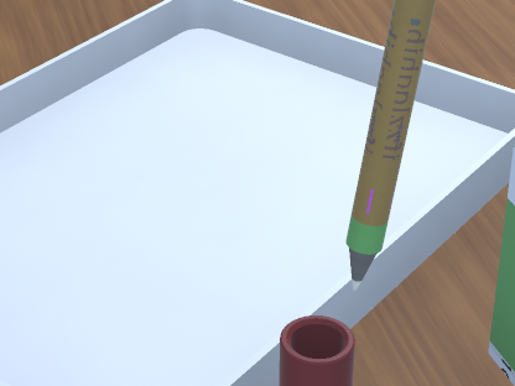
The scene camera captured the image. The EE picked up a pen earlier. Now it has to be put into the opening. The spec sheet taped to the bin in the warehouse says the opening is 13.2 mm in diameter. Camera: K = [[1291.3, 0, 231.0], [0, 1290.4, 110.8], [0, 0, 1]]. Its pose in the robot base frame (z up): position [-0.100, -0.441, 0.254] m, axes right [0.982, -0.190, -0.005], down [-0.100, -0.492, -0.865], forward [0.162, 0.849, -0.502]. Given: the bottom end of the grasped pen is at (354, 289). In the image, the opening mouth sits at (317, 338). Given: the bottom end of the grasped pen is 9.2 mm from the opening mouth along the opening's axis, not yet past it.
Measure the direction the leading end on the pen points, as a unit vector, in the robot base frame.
[-0.14, -0.03, -0.99]
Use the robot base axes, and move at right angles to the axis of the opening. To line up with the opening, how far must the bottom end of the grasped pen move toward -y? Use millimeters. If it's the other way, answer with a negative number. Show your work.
Move to the right ≈ -8.5 mm, along [0.96, -0.29, 0.00]
Move further from the camera ≈ -8.0 mm, along [0.29, 0.96, 0.00]
y: -8.5 × -0.29 + -8.0 × 0.96 = -5.2 mm
=> 5.2
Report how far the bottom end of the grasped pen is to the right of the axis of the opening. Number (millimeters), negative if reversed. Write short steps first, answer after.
Leading end at (354, 289), opening at (317, 338)
Gap along the axis ≈ 9.2 mm
Pushed straight in, it lands at (353, 319)
Its miss has a component of 34.8 px to the right
Scale that way ≈ 4.09 px/mm
Offset = 34.8 / 4.09 = 8.5 mm
=> 8.5
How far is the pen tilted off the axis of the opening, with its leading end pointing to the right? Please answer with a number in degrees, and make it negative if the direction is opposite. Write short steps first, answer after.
Leading end at (354, 289)
50 mm back along its center line: (392, 108)
If it were straight, that would be at (364, 113)
The difference has a component of 28.3 px to the right
At about 4.45 px/mm, that's 28.3 / 4.45 = 6.4 mm
Its top leans asin(6.4 / 50) = 7° that way, so its leading end points to the left
=> -7
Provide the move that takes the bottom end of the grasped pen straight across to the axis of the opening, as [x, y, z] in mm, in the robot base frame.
[-10.4, -5.2, 0.0]
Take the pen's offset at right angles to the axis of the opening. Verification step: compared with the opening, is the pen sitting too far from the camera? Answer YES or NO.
YES
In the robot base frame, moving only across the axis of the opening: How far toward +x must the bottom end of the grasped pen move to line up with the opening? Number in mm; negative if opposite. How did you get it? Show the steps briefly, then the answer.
Move to the right ≈ -8.5 mm, along [0.96, -0.29, 0.00]
Move further from the camera ≈ -8.0 mm, along [0.29, 0.96, 0.00]
x: -8.5 × 0.96 + -8.0 × 0.29 = -10.5 mm
=> -10.5
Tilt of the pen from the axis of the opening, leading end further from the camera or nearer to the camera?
Nearer
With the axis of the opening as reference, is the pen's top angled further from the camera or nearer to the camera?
Further
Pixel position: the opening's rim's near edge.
(316, 356)
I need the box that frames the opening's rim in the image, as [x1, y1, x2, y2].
[290, 320, 344, 356]
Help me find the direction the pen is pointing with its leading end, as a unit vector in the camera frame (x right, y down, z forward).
[-0.13, 0.88, 0.45]
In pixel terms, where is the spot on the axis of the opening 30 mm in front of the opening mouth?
(321, 237)
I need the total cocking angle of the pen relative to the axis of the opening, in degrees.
8
